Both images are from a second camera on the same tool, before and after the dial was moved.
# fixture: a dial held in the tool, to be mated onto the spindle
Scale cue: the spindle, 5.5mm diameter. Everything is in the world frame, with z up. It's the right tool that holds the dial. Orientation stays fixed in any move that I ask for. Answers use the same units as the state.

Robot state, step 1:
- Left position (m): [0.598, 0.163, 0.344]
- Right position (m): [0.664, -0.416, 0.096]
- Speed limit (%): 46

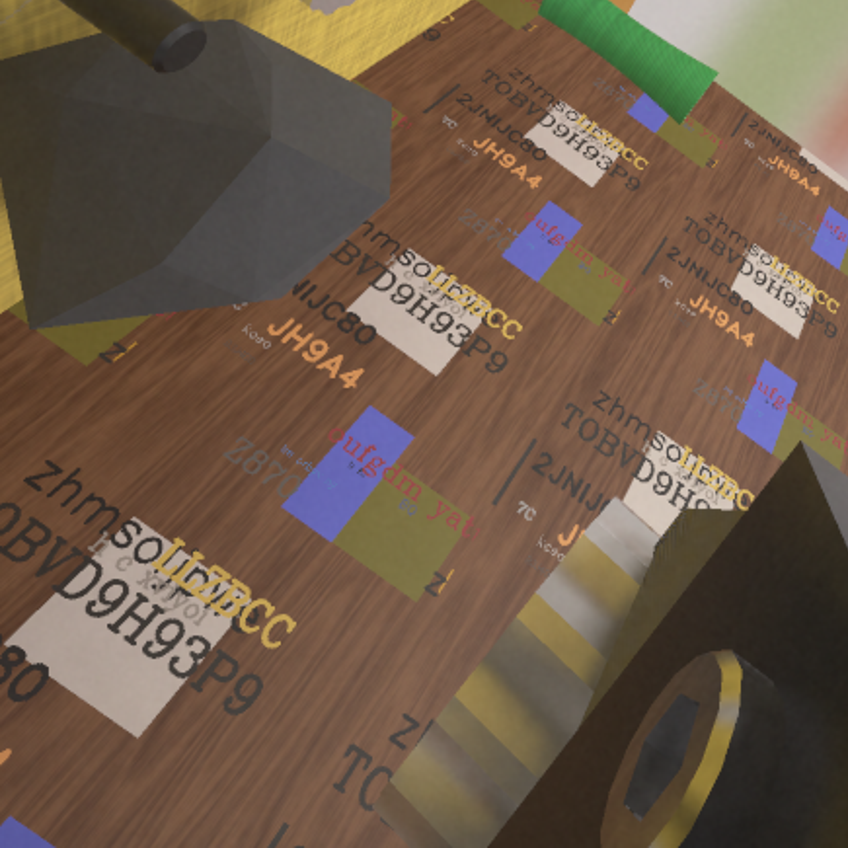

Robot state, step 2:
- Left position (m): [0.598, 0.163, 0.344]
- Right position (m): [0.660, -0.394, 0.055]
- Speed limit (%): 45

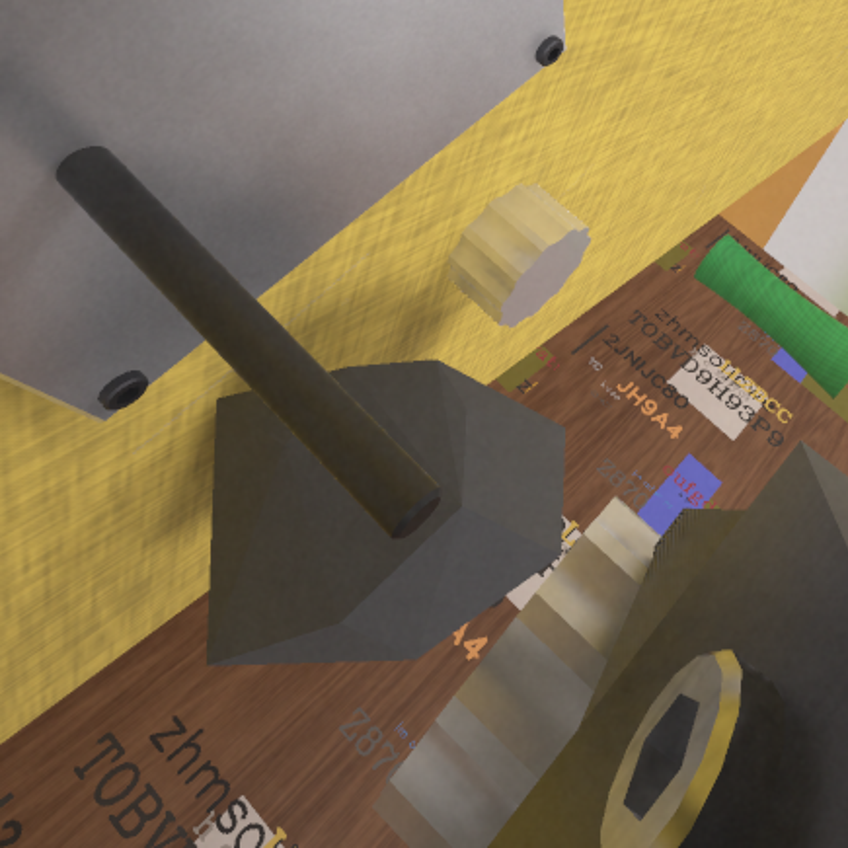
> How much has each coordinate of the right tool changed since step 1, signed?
[-0.004, 0.022, -0.041]
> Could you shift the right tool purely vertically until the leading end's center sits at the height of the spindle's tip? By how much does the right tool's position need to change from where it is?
[0.000, 0.000, -0.012]
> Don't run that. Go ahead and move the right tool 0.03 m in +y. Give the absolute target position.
[0.660, -0.364, 0.055]
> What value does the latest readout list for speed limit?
45%
